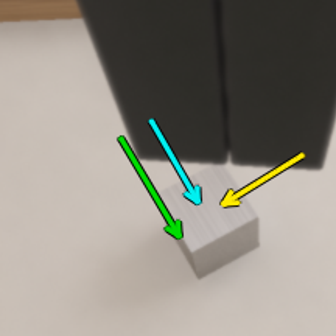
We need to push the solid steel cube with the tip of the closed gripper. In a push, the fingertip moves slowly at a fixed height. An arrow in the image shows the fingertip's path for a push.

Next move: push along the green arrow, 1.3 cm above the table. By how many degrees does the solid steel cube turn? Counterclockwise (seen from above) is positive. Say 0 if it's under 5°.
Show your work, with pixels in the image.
The push goes from [121, 138] to [179, 236].
In the image, it goes mostly down.
The center of mass is at [209, 221].
The push's line passes left of the center of mass.
Pushing down, left of the center of mass, turns it counterclockwise.
Answer: 55
